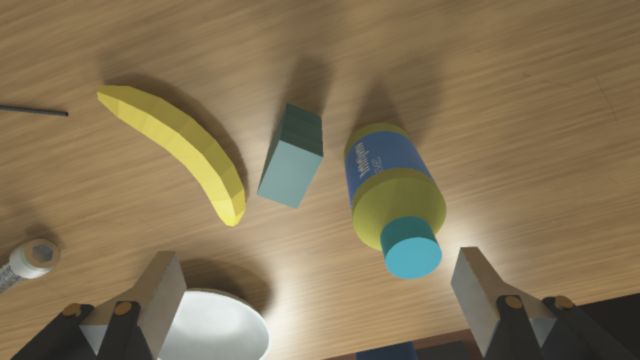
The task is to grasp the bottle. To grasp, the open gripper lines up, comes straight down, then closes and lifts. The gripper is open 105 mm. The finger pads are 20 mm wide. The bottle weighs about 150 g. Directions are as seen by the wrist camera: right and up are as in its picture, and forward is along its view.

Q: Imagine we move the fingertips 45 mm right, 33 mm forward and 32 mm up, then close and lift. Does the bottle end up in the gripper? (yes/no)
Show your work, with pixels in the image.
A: Open fingertips: (303, 186) and (522, 183)
Their height above the table: 96 mm
Way in: clear.
Between the pads: nothing. They close 10 mm to the side of it.
Answer: no

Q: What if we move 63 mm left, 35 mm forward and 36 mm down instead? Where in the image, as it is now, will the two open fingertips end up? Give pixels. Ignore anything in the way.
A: (81, 325) and (297, 321)

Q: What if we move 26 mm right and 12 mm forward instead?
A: (254, 262) and (505, 259)

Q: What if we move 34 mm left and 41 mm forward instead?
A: (147, 248) and (356, 245)

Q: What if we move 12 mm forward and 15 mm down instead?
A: (193, 298) and (443, 294)

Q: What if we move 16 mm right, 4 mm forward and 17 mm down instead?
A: (225, 309) and (489, 305)

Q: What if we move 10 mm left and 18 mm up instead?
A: (155, 222) and (429, 218)

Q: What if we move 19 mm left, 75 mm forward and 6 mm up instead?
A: (199, 226) and (374, 224)

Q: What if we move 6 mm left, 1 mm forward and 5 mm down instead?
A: (168, 281) and (439, 277)
